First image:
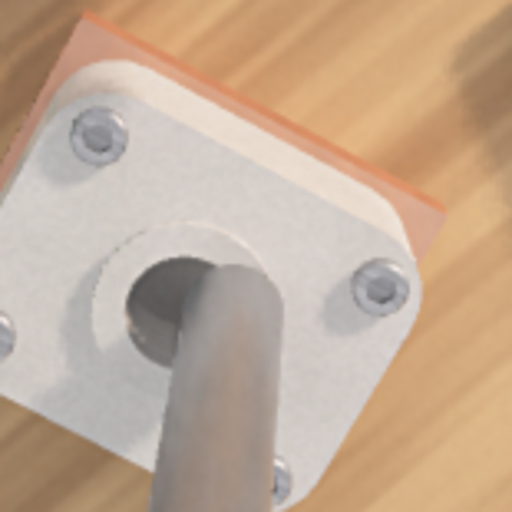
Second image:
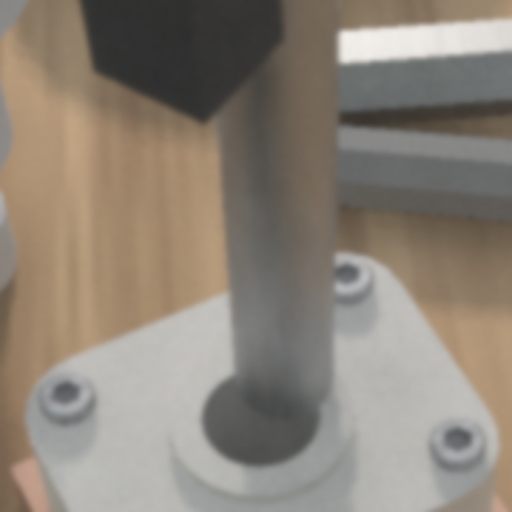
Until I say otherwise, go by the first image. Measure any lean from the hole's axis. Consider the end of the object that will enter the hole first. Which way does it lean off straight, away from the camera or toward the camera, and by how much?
Toward the camera, 4°

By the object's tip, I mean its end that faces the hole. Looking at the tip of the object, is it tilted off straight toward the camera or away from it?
Toward

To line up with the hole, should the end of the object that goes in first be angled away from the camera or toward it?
away

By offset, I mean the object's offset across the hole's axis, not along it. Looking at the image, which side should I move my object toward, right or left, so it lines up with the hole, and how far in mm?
Left, 5.4 mm

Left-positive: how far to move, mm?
5.4 mm

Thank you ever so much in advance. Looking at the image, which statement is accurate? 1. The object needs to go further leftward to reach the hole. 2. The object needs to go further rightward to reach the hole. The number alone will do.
1

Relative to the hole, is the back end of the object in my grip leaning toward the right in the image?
No
